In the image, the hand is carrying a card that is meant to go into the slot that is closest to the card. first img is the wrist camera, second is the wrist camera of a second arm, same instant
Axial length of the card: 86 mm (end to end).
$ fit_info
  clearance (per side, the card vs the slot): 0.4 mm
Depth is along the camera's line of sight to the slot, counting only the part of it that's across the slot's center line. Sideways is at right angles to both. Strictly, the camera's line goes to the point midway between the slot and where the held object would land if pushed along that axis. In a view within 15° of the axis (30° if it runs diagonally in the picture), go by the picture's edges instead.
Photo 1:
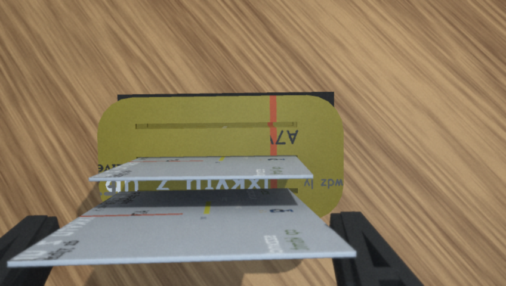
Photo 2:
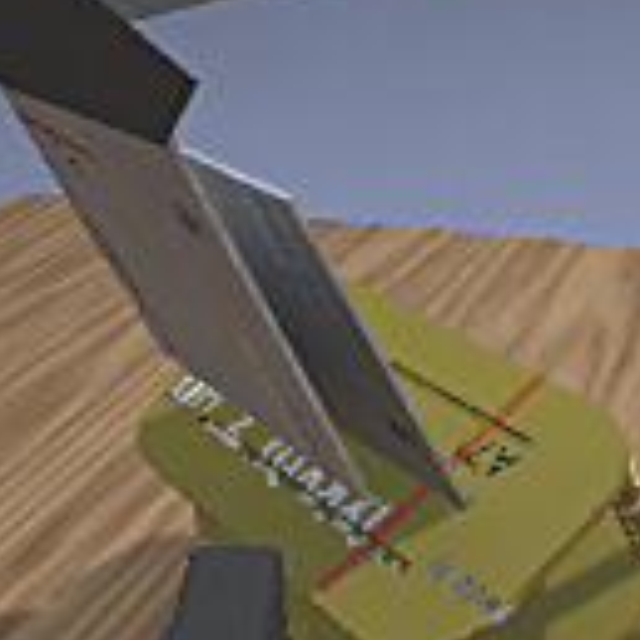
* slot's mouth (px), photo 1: [217, 191]
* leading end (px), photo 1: [204, 191]
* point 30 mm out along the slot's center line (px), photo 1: [209, 208]
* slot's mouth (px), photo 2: [292, 484]
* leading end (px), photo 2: [258, 420]
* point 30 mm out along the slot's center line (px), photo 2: [190, 330]
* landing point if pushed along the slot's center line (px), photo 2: [289, 467]
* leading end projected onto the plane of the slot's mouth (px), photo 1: [207, 186]

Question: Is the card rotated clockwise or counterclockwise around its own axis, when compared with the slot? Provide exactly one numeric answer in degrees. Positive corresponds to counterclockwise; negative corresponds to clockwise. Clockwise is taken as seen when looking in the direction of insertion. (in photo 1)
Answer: 0.0

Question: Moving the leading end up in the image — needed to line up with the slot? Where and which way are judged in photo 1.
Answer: no

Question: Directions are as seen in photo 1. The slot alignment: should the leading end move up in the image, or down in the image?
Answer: down

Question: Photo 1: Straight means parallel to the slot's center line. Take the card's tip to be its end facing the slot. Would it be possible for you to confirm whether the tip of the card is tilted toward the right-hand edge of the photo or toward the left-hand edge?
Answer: It is tilted toward the left-hand edge.

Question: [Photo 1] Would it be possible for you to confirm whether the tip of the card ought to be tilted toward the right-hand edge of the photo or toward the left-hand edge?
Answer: It ought to be tilted toward the right-hand edge.

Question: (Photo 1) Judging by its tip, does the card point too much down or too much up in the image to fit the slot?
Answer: down

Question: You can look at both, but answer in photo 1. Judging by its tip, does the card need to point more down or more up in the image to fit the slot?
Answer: up
